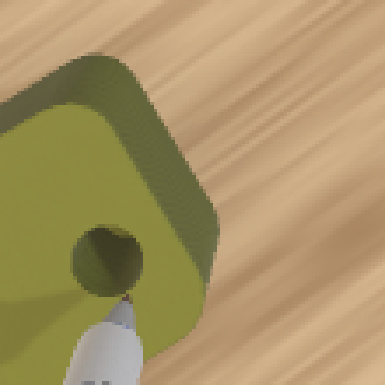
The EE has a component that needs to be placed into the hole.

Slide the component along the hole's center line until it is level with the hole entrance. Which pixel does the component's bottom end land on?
x=137, y=267
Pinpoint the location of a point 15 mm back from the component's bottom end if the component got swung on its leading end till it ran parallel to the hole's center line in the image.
x=110, y=351
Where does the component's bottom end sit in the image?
x=127, y=297
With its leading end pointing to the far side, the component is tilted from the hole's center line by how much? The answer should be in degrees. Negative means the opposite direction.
0.3
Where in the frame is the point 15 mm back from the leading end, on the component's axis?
x=111, y=351
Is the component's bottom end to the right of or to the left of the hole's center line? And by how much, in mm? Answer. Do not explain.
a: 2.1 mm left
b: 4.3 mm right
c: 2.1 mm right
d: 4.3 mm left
b
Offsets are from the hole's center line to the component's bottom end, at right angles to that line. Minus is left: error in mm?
4.3 mm
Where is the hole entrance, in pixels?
x=107, y=261
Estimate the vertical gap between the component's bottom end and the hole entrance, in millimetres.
9.0
